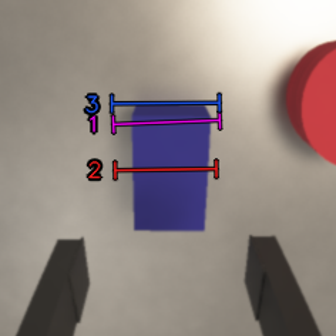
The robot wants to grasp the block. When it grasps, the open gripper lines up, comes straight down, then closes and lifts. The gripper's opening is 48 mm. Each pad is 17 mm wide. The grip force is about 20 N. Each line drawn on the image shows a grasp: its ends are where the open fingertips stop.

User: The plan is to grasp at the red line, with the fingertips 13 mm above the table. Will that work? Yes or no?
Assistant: Yes
